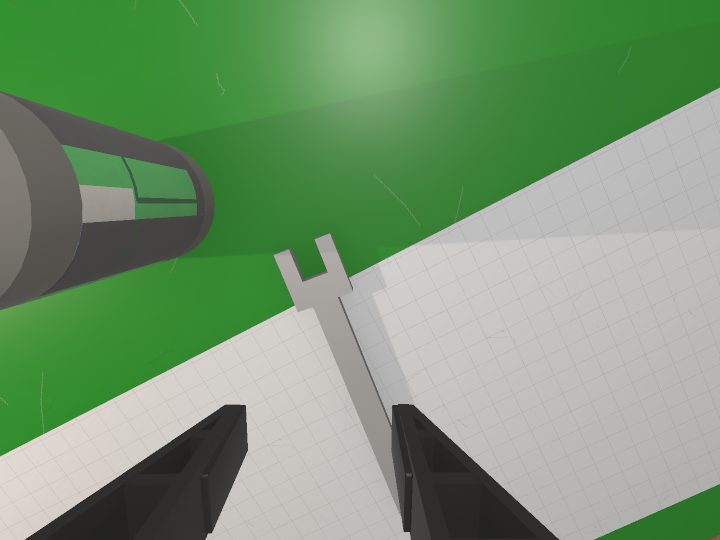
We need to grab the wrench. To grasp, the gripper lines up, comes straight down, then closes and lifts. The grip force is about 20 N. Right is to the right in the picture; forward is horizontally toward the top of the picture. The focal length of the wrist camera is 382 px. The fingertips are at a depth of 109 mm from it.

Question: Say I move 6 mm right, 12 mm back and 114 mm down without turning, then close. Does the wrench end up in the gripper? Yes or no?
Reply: Yes

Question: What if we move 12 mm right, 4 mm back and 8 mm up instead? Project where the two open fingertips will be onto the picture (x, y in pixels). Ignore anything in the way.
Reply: [285, 457] and [439, 456]
